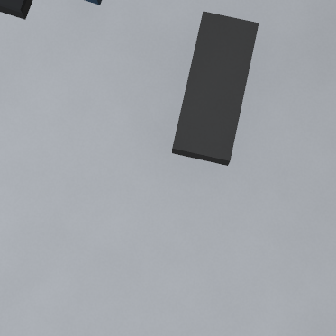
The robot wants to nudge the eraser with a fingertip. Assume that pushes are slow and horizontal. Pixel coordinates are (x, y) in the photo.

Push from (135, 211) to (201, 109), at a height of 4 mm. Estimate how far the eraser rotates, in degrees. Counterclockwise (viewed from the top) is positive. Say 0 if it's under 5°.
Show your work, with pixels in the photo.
In the photo, it goes mostly up.
The center of mass is at (215, 88).
The push's line passes through the center of mass.
Pushing up, through the center of mass, slides it with almost no turn.
Answer: 0
